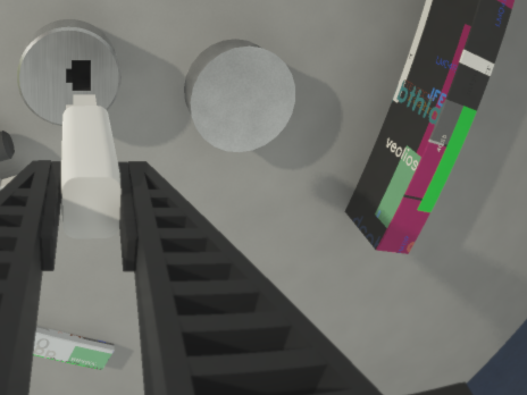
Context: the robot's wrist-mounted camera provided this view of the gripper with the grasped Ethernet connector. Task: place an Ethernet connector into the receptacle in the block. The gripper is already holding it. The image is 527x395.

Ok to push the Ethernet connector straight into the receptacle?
Yes. It's lined up and straight, so guide it straight in.
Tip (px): [84, 112]
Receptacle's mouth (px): [81, 75]
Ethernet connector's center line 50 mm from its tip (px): [90, 195]
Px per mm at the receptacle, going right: 2.6
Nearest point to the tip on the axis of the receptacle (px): [84, 112]
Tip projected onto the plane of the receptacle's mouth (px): [81, 75]
